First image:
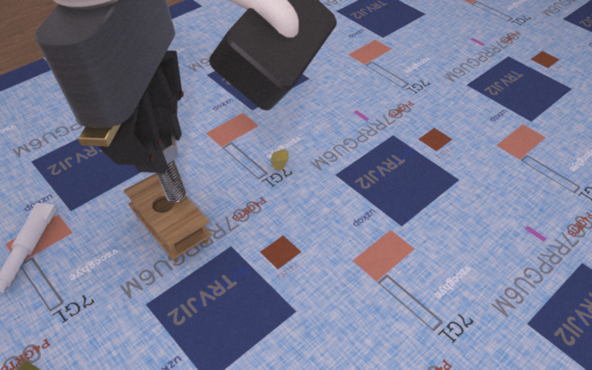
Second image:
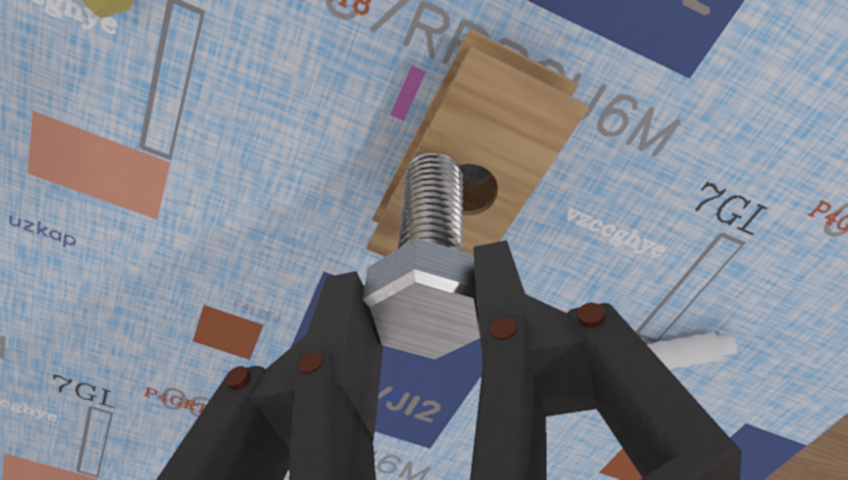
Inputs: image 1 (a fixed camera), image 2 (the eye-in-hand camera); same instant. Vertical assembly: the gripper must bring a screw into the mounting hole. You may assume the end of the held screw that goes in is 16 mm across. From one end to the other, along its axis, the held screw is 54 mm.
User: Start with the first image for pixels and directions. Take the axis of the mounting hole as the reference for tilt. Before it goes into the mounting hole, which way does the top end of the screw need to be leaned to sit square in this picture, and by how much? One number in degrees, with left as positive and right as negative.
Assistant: -5.3°
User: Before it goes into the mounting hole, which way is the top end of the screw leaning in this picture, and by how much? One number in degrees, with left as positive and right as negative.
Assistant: 5.3°
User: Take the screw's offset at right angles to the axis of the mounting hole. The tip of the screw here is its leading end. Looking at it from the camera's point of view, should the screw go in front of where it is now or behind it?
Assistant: front
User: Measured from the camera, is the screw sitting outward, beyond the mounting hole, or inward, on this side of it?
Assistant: Outward
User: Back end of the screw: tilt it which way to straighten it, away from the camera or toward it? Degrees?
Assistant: Toward the camera, 5.4°
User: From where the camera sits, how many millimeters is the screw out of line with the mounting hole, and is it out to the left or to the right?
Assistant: 11.3 mm, to the right
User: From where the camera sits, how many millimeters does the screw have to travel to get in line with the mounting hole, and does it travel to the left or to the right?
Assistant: 11.3 mm, to the left
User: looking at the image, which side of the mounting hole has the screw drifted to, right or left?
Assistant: right
